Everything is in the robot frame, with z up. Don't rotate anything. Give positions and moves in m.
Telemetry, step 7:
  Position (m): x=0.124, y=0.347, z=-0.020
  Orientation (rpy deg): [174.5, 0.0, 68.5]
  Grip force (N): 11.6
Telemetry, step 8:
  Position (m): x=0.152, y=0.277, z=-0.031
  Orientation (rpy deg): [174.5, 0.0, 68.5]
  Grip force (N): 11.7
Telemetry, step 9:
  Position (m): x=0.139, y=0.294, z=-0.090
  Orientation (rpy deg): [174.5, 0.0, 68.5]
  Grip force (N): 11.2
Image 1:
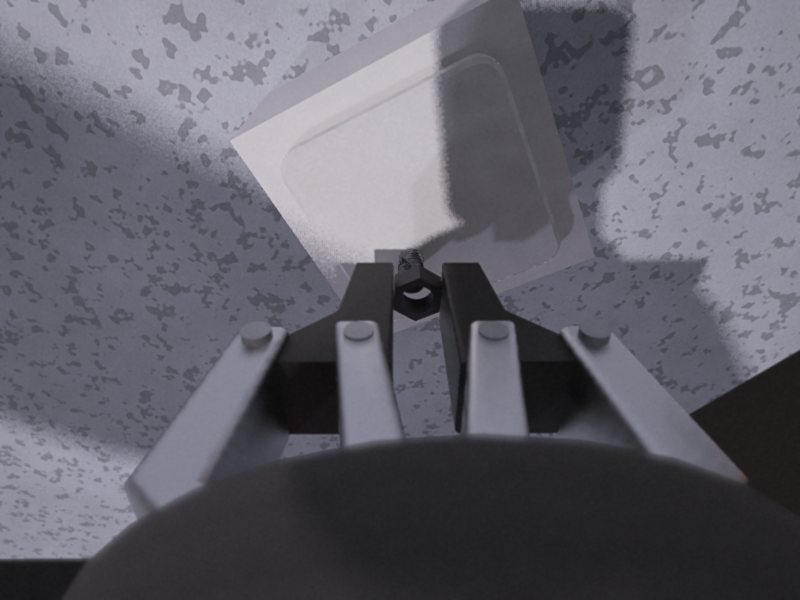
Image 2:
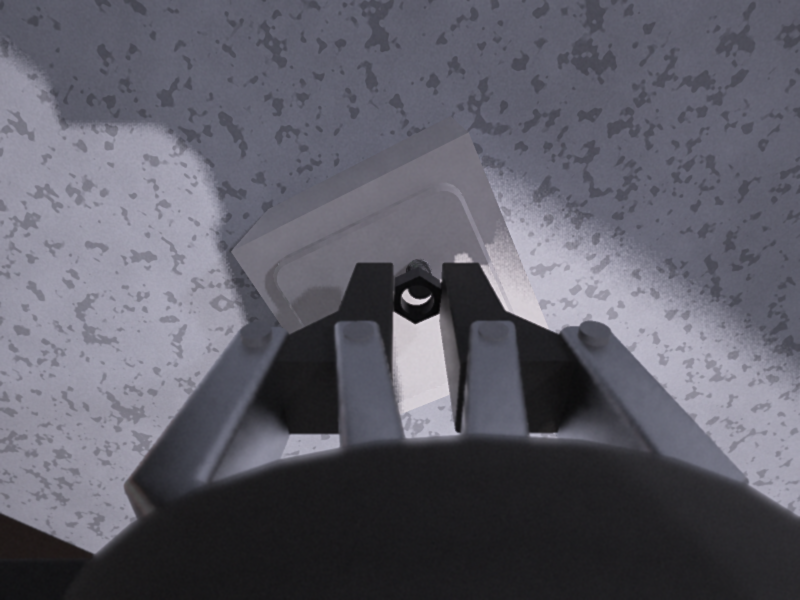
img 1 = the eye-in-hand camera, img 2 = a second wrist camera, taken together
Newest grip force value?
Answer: 11.2 N
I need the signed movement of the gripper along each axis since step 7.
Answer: x=0.015, y=-0.053, z=-0.070
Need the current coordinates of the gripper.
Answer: x=0.139, y=0.294, z=-0.090
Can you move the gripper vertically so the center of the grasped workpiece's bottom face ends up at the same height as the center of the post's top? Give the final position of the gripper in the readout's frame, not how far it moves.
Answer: x=0.139, y=0.294, z=-0.091
